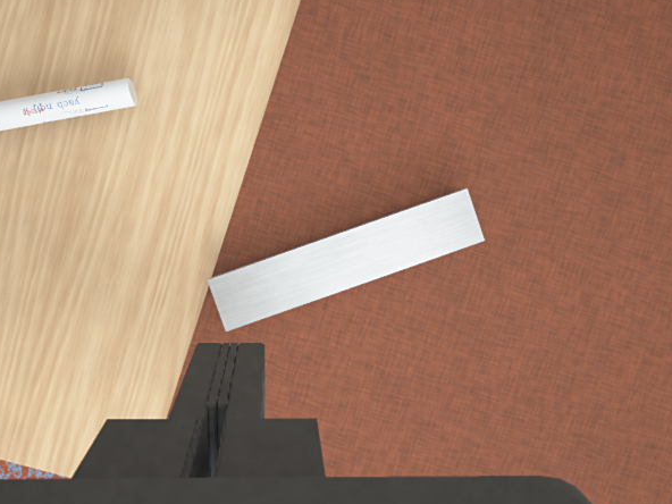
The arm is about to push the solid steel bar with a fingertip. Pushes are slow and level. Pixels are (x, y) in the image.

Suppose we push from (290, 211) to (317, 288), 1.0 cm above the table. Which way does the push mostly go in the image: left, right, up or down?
down

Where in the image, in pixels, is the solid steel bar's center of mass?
(344, 259)

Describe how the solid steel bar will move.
It slides, and turns counterclockwise by about 25° (seen from above).
